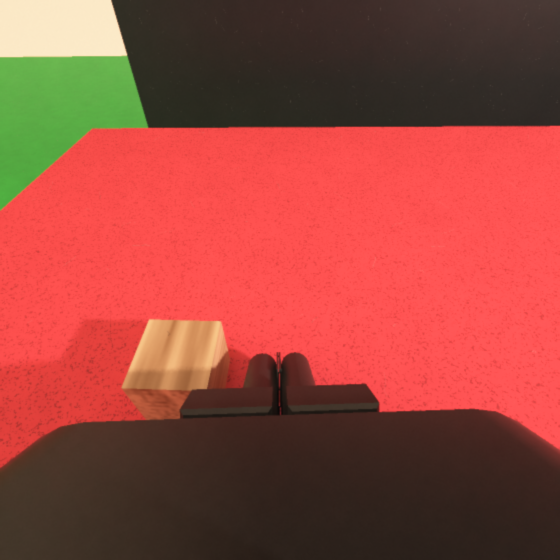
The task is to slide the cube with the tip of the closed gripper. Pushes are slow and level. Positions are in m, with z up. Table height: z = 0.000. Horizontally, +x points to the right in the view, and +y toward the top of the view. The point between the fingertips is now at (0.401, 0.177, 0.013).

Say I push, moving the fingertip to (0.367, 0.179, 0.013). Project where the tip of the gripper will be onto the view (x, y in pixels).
(202, 375)

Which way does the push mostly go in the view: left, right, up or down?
left

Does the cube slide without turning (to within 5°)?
Yes
